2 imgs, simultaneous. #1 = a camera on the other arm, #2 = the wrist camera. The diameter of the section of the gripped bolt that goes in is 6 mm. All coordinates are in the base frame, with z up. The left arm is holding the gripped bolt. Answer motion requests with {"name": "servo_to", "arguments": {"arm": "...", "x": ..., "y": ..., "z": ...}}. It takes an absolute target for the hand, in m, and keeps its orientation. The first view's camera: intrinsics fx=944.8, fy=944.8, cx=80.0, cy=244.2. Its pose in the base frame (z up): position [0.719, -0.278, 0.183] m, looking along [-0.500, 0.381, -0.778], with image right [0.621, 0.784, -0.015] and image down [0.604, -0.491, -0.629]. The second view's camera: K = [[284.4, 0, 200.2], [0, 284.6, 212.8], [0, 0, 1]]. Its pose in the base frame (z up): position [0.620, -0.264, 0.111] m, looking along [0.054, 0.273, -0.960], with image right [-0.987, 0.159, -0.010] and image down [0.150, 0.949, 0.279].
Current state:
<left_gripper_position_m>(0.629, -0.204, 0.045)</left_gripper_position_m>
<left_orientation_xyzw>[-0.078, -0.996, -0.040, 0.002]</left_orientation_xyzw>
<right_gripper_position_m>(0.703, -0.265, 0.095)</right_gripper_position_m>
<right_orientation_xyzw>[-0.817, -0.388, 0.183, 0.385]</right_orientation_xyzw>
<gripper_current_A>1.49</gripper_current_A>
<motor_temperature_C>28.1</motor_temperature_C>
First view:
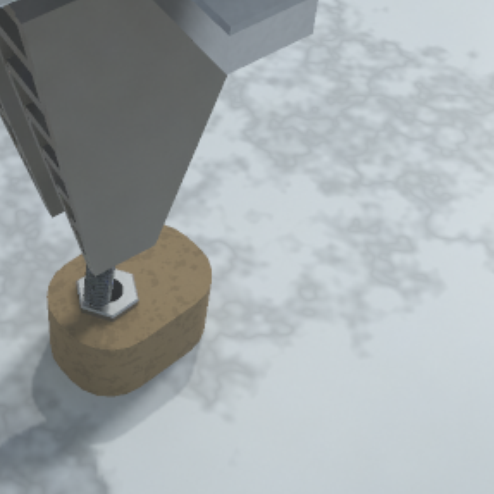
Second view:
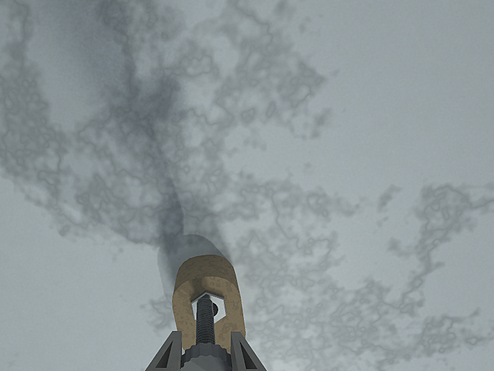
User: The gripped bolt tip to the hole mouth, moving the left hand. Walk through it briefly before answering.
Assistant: Now at (0.629, -0.204, 0.045)
Move by (-0.001, 0.004, -0.002)
x: 0.629 - 0.001 = 0.628
y: -0.204 + 0.004 = -0.200
z: 0.045 - 0.002 = 0.043
Answer: {"name": "servo_to", "arguments": {"arm": "left", "x": 0.628, "y": -0.200, "z": 0.043}}
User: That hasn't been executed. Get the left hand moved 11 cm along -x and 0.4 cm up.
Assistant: {"name": "servo_to", "arguments": {"arm": "left", "x": 0.519, "y": -0.204, "z": 0.049}}
